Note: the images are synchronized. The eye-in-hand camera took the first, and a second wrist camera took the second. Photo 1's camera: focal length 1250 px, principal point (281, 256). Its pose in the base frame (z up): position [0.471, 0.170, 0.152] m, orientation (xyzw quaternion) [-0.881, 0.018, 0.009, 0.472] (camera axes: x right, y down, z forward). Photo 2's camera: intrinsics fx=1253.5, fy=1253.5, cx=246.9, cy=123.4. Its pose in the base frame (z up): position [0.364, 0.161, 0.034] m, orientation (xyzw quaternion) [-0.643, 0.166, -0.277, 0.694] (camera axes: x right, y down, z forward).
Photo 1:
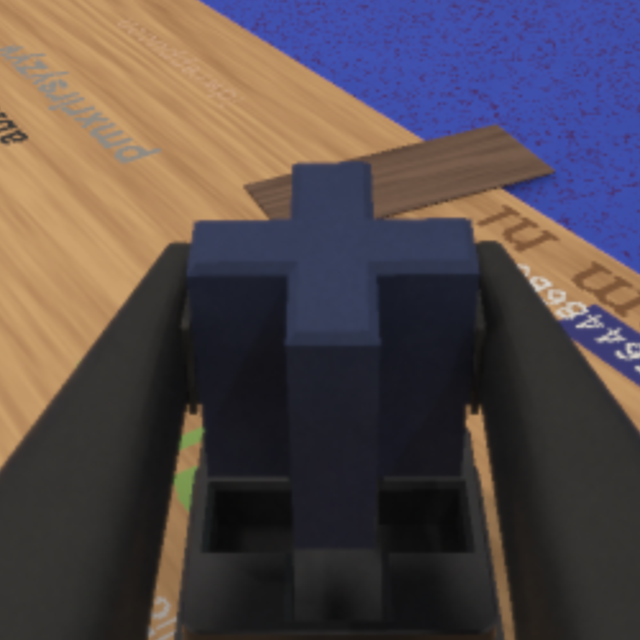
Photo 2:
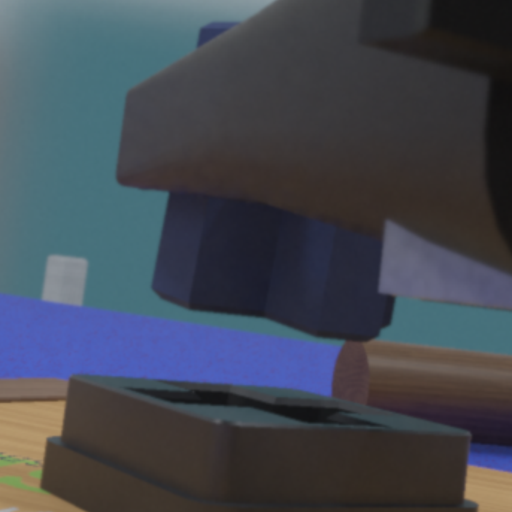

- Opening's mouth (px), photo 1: (336, 515)
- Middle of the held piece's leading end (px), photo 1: (334, 453)
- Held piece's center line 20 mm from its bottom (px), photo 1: (333, 353)
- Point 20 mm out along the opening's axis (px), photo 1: (335, 413)
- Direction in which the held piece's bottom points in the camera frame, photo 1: [0.03, 0.77, 0.64]
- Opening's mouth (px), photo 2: (264, 401)
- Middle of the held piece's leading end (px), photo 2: (272, 315)
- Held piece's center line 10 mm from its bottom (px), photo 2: (285, 246)
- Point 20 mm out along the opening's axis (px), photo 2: (281, 262)
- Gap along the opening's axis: 12 mm
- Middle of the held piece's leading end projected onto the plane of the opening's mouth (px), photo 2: (262, 401)
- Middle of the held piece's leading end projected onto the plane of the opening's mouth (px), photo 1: (334, 515)
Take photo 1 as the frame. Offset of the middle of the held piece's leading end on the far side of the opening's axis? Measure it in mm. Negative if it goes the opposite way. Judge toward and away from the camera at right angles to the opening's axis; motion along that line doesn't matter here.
0
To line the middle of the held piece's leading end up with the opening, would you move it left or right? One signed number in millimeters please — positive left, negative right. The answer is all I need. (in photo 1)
0
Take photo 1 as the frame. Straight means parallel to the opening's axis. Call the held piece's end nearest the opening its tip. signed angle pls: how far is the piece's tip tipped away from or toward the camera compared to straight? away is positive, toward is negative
+6°
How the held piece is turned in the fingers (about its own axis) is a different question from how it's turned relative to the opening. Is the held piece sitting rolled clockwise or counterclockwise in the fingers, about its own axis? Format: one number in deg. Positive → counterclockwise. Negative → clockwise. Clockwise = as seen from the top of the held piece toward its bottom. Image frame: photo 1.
1
